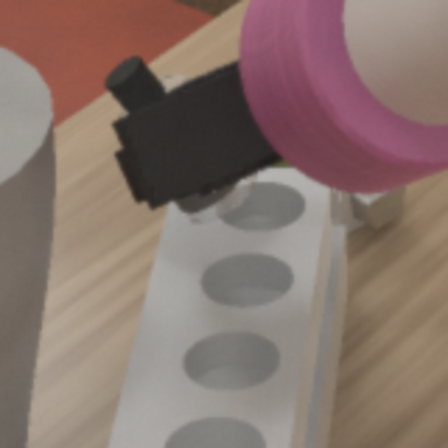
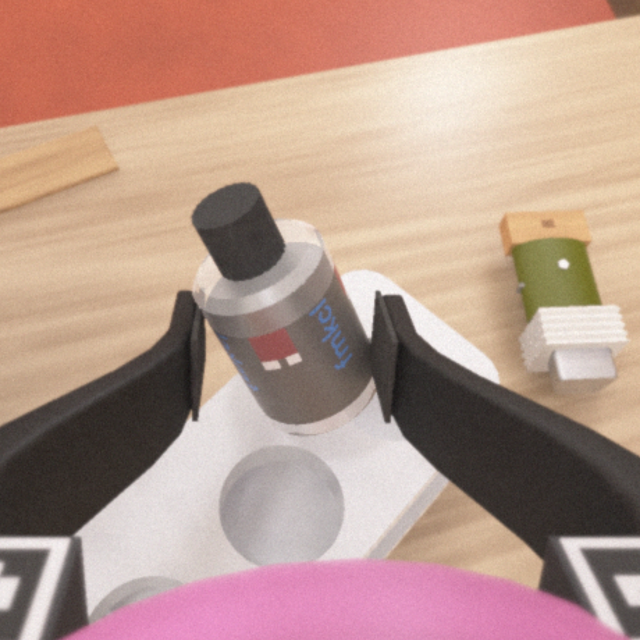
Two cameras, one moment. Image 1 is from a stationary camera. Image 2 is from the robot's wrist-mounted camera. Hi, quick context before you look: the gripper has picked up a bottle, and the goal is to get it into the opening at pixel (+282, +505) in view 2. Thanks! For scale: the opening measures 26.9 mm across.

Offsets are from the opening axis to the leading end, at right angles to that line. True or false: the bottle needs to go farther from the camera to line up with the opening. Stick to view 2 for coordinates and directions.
False
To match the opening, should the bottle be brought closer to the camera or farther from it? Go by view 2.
Closer
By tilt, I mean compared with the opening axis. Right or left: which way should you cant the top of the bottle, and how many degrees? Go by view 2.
Right, 28 degrees
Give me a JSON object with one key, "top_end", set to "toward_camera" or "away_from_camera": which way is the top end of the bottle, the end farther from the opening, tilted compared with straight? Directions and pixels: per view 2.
{"top_end": "away_from_camera"}
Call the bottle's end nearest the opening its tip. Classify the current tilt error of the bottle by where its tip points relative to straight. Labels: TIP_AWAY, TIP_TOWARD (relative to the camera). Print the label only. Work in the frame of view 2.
TIP_TOWARD
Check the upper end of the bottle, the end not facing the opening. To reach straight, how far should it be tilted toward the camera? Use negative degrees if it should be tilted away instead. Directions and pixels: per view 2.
17°
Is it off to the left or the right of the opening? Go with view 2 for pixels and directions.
right
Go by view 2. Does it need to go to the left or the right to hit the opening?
left
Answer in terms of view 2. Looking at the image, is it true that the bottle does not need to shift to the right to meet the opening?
Yes
